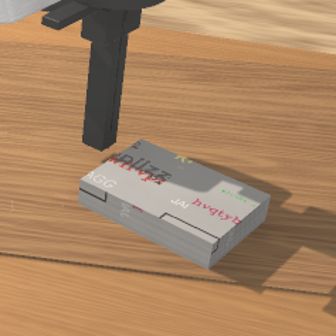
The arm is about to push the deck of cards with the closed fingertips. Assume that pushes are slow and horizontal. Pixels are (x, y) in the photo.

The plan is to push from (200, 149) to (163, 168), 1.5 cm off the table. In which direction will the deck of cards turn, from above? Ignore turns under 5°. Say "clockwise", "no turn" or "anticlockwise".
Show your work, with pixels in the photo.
In the photo, it goes mostly left.
The center of mass is at (172, 199). Projected to the push's height, it's at (173, 192).
The push's line passes above the center of mass.
Pushing left, above the center of mass, turns it counterclockwise.
Answer: anticlockwise
